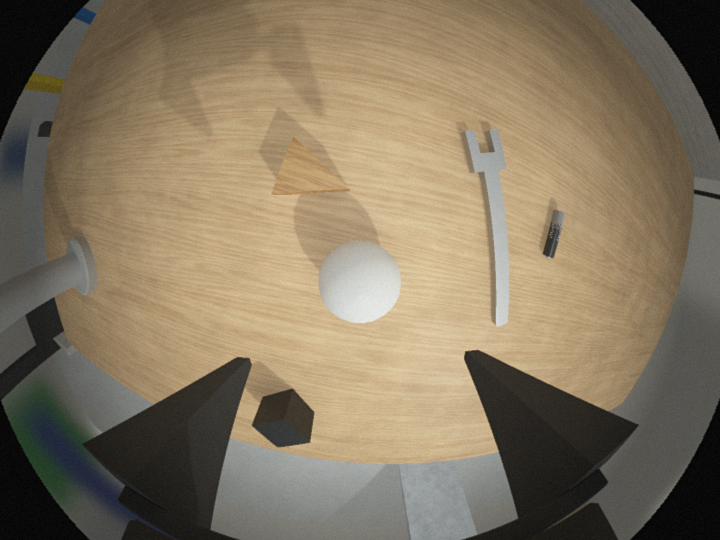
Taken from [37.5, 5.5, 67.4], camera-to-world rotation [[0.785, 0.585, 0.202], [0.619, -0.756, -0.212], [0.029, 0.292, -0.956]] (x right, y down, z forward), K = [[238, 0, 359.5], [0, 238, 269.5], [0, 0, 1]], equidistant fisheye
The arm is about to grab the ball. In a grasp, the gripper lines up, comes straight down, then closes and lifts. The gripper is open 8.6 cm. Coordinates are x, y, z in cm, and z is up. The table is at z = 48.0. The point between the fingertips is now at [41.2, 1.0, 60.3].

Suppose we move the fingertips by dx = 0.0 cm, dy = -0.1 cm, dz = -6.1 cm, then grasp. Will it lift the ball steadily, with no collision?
No.

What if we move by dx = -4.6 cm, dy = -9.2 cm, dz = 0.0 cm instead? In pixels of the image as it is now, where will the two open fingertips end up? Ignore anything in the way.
[147, 393] and [259, 421]

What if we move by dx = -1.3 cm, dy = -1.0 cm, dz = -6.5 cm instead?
[265, 296] and [398, 293]

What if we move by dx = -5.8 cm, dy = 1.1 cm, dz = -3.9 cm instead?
[202, 237] and [364, 227]

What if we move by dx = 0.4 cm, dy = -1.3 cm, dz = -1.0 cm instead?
[255, 369] and [441, 366]
